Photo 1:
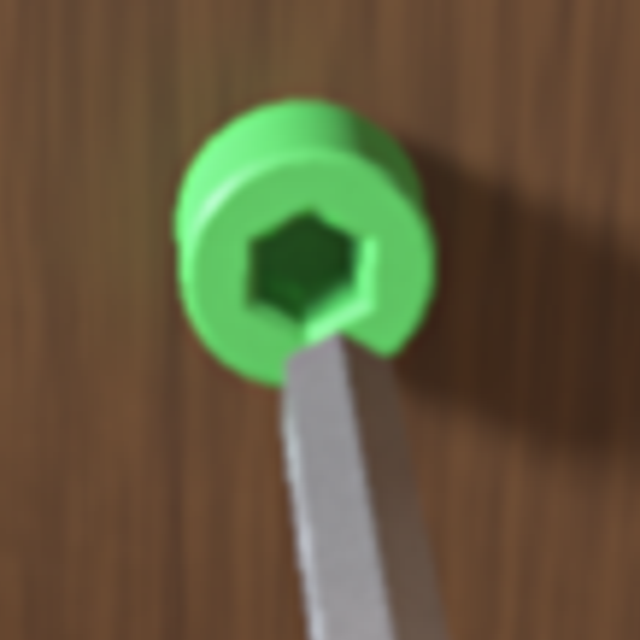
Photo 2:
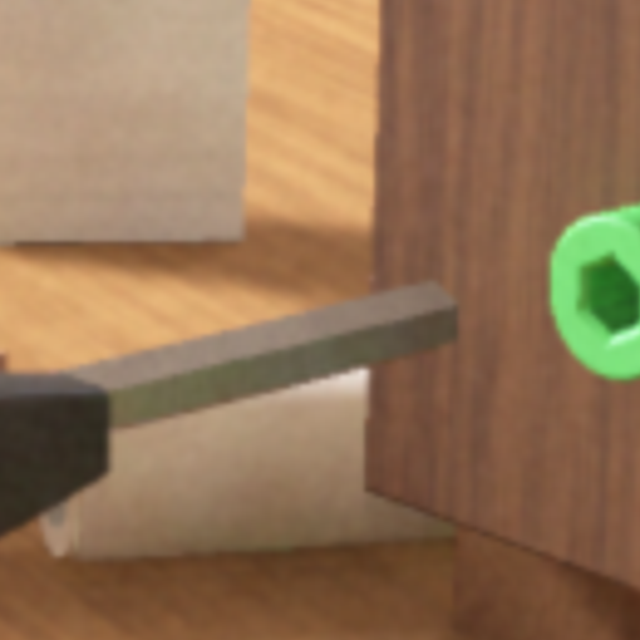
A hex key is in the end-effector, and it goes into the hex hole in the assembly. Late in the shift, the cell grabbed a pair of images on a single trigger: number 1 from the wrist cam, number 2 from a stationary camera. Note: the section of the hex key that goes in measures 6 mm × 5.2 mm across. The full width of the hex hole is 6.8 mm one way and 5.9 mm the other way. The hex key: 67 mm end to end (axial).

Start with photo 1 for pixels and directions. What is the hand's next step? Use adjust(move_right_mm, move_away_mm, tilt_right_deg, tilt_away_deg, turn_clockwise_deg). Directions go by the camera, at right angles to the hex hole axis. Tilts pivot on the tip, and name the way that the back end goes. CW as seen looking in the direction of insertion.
adjust(-0.5, 2.3, 0, 0, 1)
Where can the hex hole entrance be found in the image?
(309, 274)
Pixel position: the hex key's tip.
(335, 382)
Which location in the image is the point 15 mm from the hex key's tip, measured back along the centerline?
(358, 515)
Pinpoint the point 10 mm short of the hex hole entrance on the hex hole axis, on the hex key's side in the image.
(320, 345)
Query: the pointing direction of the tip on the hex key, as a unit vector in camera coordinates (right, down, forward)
[0.00, -0.53, 0.84]
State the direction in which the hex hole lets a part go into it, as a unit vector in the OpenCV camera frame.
[0.00, -0.53, 0.84]
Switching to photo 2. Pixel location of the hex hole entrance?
(609, 299)
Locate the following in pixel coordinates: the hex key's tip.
(436, 315)
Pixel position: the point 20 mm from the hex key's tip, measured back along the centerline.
(252, 360)
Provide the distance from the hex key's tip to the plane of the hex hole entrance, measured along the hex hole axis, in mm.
20.2 mm
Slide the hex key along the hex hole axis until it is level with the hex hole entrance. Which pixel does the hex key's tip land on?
(611, 272)
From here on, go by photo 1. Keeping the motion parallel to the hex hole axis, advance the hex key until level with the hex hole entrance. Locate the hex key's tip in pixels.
(311, 234)
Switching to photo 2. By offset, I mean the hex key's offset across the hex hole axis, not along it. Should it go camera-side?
No.
